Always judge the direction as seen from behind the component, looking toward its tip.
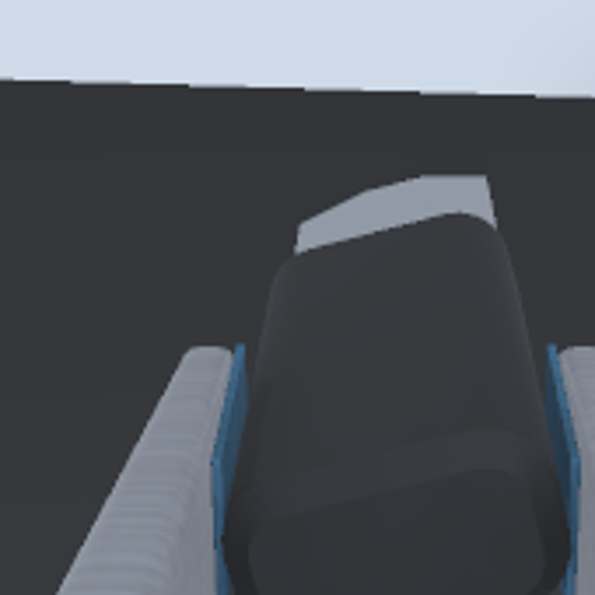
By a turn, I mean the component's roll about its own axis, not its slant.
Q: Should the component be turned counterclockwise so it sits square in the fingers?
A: No
